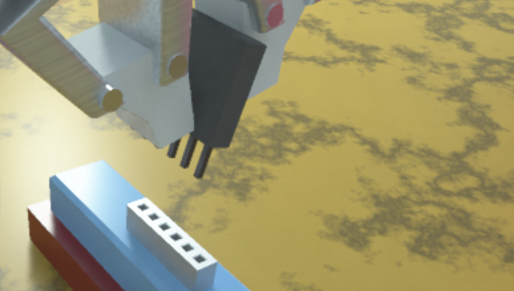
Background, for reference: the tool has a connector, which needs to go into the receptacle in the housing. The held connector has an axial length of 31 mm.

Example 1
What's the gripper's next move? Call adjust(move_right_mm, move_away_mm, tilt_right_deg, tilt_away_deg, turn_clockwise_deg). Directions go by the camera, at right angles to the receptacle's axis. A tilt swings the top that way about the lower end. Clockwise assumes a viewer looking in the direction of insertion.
adjust(3.5, 1.9, -12, -11, 0)
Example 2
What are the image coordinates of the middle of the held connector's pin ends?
(164, 151)
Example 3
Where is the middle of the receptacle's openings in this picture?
(170, 231)
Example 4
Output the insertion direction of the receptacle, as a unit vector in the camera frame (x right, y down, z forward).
[-0.07, 0.74, 0.67]
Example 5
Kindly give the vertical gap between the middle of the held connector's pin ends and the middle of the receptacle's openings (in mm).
25.3 mm
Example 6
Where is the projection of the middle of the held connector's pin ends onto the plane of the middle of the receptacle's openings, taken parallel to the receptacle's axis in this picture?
(156, 234)
